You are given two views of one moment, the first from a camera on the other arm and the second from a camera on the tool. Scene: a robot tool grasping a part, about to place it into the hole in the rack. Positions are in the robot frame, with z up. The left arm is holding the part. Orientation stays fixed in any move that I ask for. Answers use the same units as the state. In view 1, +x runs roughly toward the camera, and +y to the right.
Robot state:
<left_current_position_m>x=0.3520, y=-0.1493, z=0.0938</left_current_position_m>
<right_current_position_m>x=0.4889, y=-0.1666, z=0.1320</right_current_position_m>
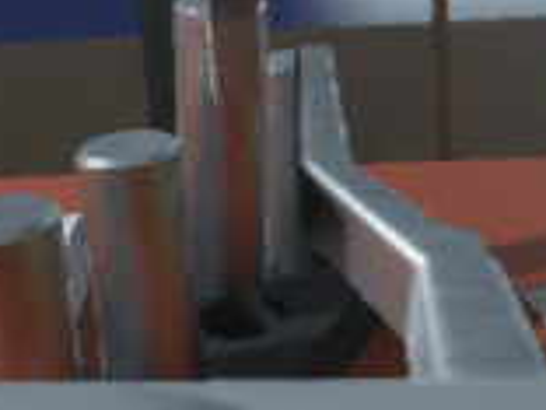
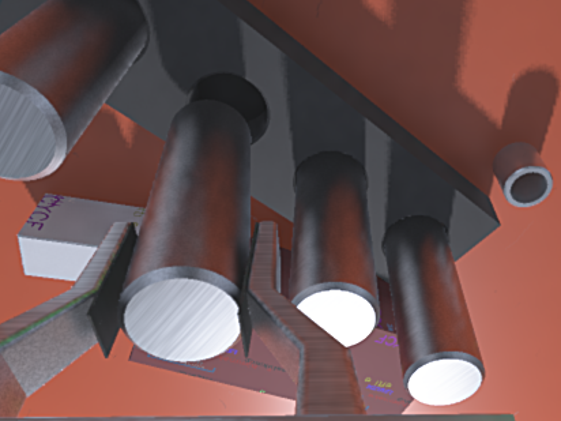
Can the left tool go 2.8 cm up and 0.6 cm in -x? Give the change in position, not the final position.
x=-0.0060, y=0.0000, z=0.0280
